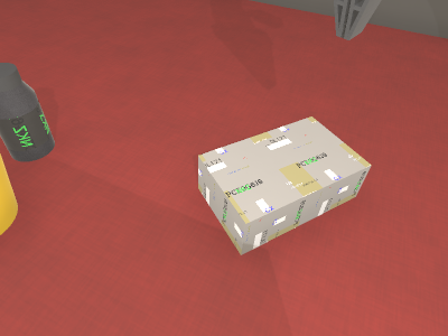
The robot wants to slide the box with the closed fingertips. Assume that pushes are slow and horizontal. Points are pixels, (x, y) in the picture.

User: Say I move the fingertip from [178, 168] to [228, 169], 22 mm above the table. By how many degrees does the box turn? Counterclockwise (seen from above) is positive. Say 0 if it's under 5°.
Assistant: 13
